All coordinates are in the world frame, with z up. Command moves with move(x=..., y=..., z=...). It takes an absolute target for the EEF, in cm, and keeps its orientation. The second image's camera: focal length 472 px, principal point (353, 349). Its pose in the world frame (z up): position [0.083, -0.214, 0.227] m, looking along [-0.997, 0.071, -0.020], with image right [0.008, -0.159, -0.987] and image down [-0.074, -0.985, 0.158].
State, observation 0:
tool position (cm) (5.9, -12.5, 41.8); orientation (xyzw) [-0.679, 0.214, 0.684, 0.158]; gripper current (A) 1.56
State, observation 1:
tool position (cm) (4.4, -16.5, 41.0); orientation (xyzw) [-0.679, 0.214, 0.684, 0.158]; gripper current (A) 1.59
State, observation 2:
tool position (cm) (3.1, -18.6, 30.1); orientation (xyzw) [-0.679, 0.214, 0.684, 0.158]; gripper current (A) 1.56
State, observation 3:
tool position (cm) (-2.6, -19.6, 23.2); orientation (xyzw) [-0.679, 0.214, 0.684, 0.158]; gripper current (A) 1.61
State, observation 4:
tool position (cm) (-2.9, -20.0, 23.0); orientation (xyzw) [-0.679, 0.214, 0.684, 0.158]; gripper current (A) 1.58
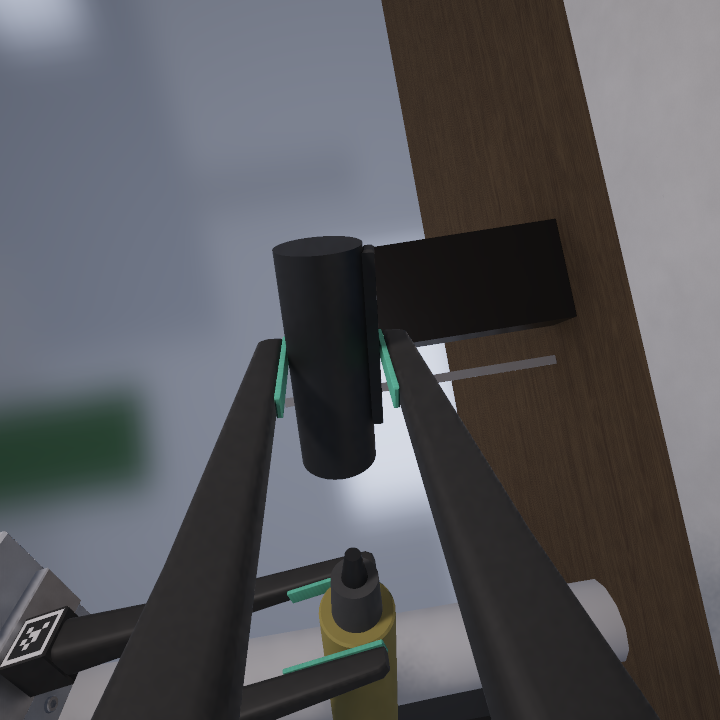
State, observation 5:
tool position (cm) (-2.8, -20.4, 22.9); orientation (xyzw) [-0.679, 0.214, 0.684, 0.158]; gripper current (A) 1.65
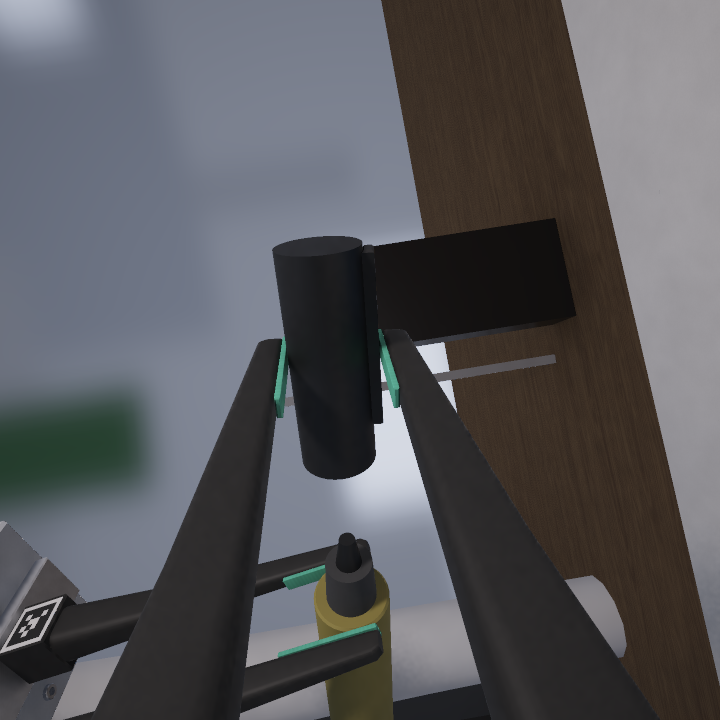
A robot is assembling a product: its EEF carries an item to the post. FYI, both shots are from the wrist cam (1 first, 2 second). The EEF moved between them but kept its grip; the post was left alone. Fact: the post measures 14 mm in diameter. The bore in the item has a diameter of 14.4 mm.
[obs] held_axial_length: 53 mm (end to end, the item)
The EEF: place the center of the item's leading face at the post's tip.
move(x=-3.3, y=-22.6, z=23.1)
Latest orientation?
[-0.679, 0.214, 0.684, 0.158]
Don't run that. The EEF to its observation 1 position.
move(x=4.4, y=-16.5, z=41.0)
